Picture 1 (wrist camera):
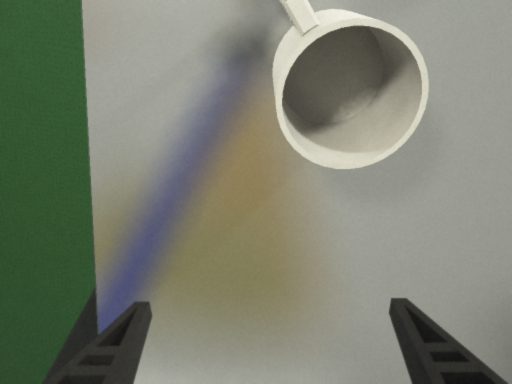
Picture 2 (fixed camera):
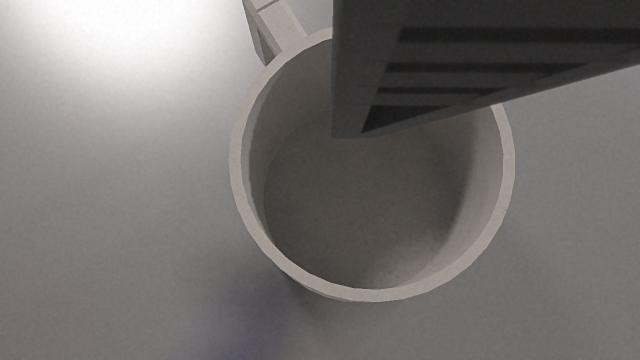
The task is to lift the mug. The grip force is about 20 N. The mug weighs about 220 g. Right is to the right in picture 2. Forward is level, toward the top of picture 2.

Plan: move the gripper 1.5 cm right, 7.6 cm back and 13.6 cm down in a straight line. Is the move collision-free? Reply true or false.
true
